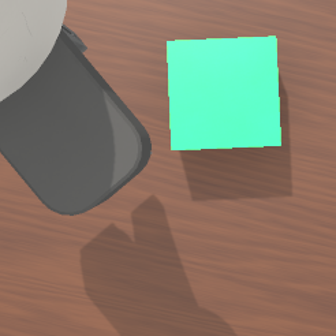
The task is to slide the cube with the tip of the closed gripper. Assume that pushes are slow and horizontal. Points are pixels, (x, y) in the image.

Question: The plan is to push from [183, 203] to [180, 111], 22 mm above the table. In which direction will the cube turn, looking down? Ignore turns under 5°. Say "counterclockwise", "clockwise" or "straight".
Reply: clockwise
